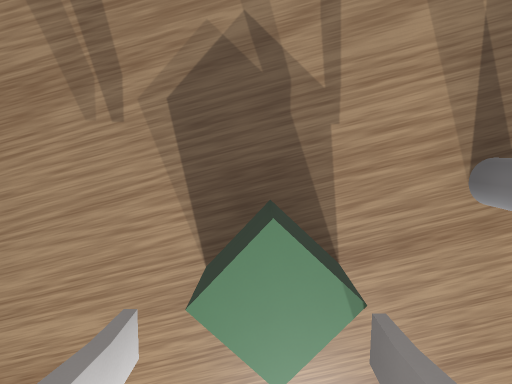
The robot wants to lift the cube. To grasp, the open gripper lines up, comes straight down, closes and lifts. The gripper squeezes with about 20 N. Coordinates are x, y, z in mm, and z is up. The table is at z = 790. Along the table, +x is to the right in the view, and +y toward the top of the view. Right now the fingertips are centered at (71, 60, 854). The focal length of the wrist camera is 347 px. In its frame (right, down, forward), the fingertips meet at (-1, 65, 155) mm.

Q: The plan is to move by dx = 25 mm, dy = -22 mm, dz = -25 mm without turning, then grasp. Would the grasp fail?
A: Yes.

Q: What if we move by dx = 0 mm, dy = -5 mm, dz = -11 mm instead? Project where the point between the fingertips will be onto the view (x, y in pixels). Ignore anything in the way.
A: (254, 333)
